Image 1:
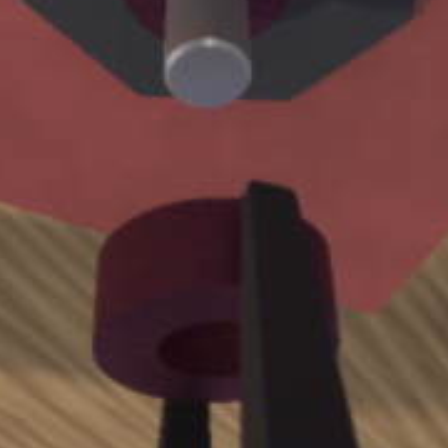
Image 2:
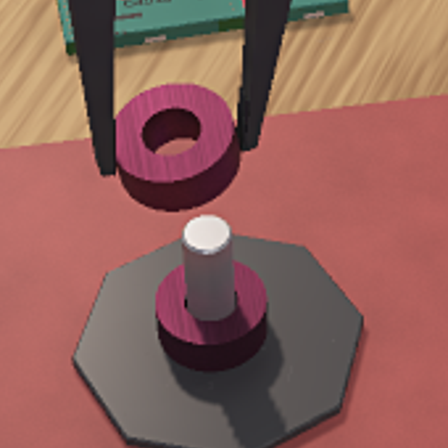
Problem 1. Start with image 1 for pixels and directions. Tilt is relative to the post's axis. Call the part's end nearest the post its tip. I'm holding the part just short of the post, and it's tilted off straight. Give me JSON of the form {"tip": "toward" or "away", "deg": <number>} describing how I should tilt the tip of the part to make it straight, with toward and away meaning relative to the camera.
{"tip": "away", "deg": 8.6}
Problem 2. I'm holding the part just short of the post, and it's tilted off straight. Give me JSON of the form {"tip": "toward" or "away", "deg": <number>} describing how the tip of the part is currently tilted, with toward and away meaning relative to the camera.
{"tip": "toward", "deg": 8.6}
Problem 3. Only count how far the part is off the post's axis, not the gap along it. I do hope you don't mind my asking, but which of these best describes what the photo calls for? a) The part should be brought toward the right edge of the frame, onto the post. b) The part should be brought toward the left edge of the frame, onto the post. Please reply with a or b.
b
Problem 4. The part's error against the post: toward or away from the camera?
Away
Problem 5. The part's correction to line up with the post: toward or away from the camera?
Toward
